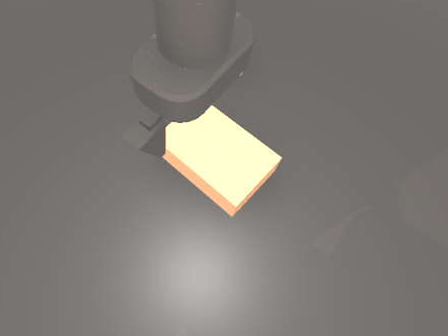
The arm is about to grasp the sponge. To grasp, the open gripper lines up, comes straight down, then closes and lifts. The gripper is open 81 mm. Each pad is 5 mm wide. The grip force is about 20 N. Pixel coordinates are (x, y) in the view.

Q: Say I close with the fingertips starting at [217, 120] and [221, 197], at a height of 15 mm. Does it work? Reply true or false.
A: false
